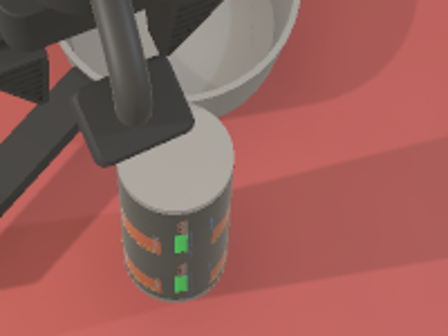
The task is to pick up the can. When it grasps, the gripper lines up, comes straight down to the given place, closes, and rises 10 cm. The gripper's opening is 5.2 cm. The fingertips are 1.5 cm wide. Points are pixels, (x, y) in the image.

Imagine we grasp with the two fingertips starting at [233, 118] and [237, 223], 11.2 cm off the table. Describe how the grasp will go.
It slips out as the fingers close.
